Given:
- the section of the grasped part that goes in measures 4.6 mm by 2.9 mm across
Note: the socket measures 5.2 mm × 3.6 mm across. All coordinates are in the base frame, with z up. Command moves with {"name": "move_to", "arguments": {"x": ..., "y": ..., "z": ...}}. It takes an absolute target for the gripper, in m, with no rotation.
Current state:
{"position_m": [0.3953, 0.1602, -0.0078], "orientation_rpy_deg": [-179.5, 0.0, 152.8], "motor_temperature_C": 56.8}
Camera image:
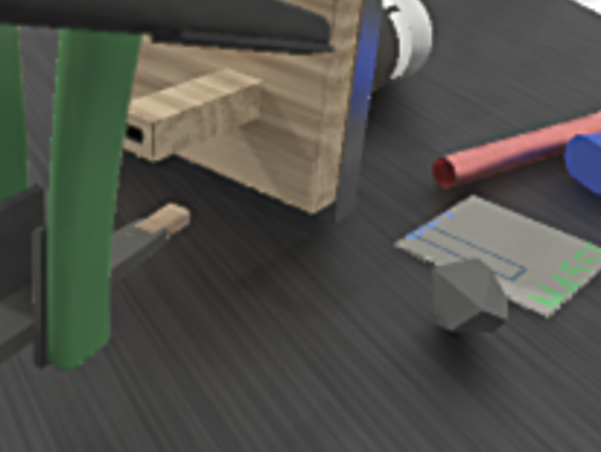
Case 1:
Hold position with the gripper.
{"name": "move_to", "arguments": {"x": 0.3953, "y": 0.1602, "z": -0.0078}}
